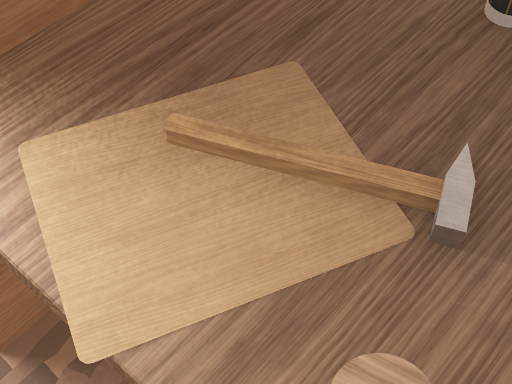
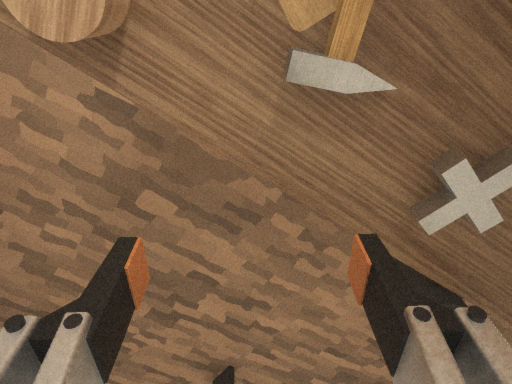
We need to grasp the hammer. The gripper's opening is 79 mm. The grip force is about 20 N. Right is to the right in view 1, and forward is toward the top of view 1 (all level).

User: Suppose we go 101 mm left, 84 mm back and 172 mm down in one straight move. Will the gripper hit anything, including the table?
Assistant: Yes.
